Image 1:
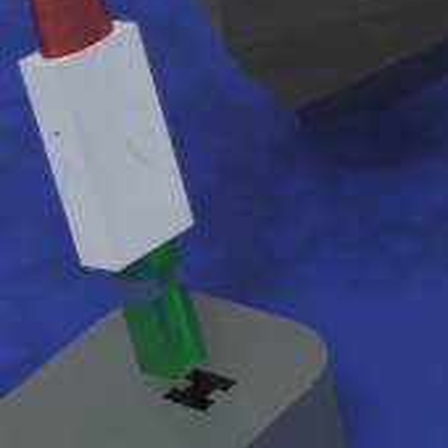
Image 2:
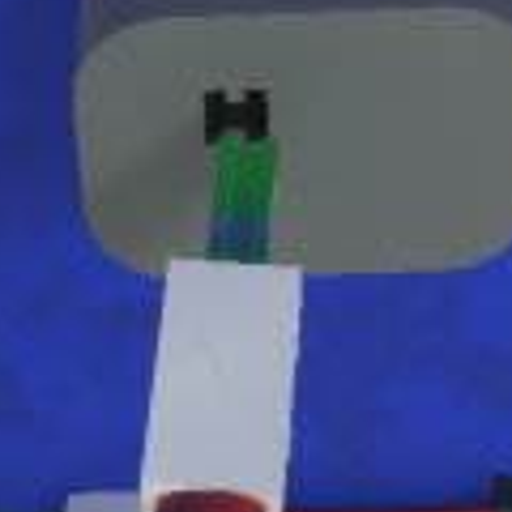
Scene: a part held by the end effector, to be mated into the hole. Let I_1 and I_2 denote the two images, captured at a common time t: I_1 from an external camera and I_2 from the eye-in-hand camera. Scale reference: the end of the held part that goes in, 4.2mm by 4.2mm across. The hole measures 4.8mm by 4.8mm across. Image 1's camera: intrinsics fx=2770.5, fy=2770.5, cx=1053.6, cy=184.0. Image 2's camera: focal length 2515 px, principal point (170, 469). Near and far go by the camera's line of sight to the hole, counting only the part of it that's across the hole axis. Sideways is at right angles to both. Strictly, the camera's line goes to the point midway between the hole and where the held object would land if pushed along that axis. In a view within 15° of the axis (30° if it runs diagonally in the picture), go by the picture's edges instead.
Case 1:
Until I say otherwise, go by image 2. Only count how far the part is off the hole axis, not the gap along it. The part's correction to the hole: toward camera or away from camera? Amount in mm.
Toward camera, 1 mm.

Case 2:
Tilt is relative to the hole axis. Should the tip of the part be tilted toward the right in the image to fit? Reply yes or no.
no

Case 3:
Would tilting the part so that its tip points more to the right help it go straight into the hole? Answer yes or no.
no

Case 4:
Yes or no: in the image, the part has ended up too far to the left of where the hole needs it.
No

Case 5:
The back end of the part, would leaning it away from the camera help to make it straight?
No

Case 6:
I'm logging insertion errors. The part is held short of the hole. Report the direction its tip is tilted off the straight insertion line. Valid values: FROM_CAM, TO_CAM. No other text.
TO_CAM
